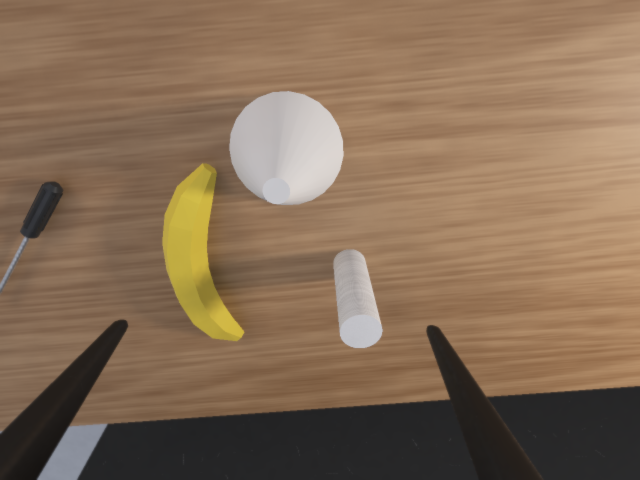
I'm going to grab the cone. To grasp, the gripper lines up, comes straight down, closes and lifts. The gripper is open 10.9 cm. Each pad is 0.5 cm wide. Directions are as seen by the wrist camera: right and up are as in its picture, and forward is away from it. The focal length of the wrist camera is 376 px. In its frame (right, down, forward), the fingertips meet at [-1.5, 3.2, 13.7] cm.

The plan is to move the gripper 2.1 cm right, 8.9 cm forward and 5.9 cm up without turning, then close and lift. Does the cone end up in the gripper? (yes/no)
no

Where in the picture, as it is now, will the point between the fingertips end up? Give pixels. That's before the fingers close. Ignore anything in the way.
[330, 193]

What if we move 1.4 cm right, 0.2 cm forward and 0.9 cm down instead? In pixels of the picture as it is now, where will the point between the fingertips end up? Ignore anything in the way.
[316, 349]

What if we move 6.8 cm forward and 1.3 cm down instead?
[292, 321]

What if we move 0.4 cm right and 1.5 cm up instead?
[290, 284]

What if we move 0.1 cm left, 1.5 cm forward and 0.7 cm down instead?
[279, 334]

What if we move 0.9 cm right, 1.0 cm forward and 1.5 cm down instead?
[305, 358]

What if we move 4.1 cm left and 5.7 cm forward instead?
[212, 301]

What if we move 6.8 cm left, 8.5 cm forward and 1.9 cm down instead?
[179, 325]

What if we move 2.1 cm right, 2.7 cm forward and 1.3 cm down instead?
[332, 341]
